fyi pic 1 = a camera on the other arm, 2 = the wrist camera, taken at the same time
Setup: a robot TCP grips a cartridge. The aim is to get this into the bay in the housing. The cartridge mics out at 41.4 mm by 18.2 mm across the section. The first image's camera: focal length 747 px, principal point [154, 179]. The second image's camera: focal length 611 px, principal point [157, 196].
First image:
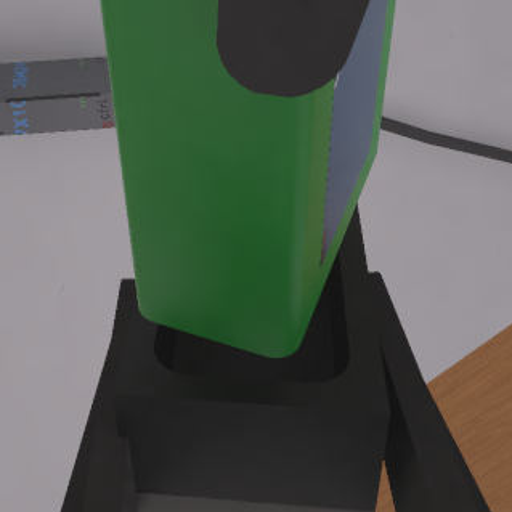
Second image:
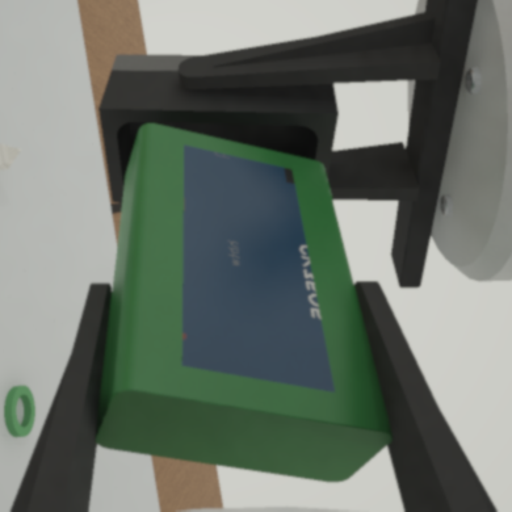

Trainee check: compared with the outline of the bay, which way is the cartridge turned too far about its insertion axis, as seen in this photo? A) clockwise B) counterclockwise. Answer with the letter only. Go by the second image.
A
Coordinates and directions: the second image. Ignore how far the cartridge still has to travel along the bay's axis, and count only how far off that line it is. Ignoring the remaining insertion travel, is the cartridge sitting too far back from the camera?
No.
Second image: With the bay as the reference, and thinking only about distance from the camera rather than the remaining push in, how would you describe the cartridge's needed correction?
Further from the camera
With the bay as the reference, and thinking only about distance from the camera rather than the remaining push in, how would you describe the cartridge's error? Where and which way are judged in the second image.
Closer to the camera than the target
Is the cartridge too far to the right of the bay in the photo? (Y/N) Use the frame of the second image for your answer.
Y
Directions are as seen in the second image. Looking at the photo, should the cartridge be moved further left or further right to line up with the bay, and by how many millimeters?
Further left, 2.1 mm
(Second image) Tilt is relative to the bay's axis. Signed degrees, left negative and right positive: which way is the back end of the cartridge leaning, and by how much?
+5°
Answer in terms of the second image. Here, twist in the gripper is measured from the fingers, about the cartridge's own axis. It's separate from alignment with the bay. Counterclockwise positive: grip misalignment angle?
-18°
